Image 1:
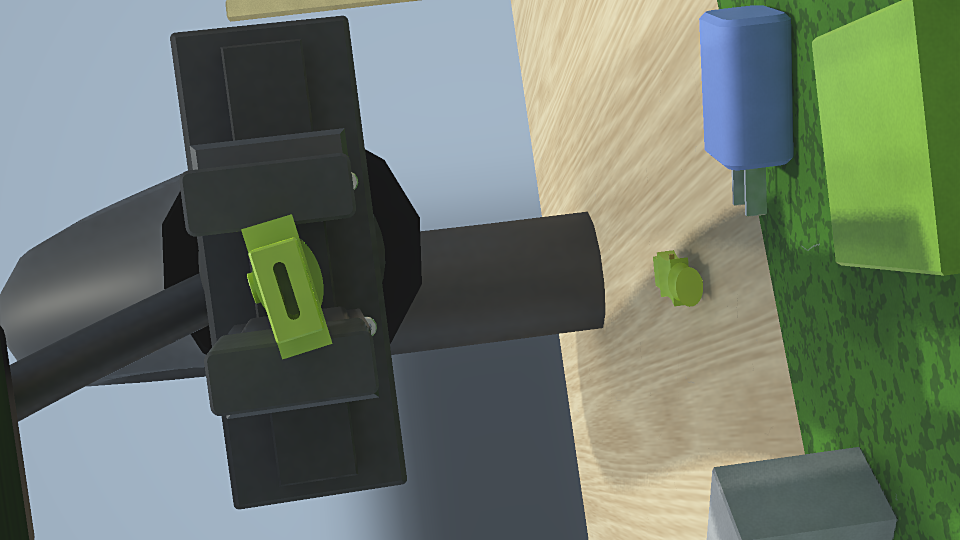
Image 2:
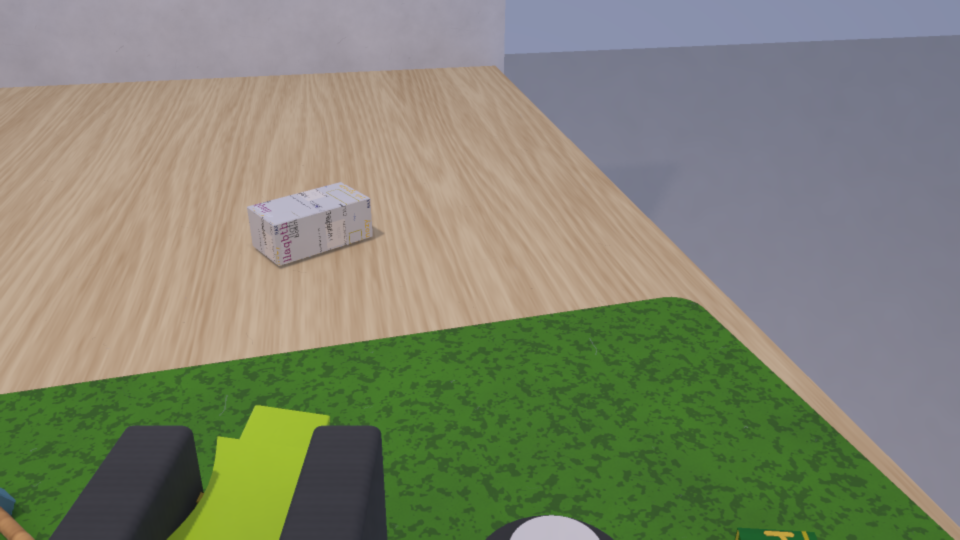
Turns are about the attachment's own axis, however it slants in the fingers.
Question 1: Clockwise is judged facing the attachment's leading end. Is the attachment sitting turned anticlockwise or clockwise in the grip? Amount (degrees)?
Anticlockwise, 10 deg
